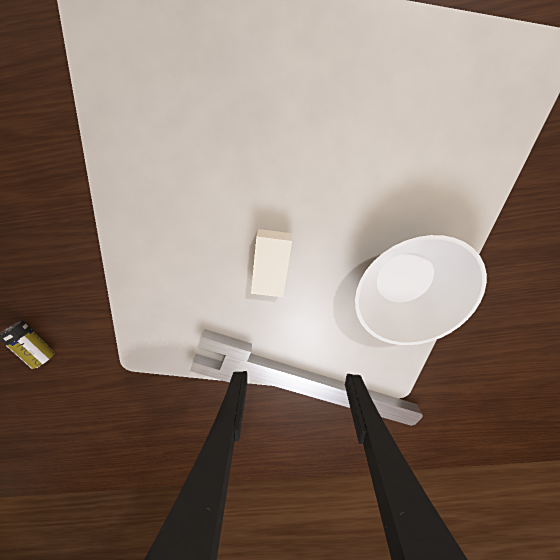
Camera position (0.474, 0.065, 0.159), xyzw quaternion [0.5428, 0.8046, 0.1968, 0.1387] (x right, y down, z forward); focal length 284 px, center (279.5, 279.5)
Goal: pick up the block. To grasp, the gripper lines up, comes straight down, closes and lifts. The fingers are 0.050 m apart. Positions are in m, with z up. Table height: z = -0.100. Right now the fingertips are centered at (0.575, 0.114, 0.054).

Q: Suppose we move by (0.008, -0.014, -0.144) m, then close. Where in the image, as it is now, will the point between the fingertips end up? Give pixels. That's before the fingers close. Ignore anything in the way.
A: (273, 263)

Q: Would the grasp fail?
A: No

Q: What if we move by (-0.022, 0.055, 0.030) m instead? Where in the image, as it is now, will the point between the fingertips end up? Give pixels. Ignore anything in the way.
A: (440, 434)

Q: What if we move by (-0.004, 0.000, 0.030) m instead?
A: (303, 426)

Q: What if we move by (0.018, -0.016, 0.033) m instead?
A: (249, 455)

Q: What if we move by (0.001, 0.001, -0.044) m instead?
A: (294, 326)

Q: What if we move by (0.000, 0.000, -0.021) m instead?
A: (294, 349)

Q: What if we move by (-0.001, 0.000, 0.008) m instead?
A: (298, 388)

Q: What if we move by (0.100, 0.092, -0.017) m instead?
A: (353, 481)

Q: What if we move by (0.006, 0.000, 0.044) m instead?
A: (294, 476)
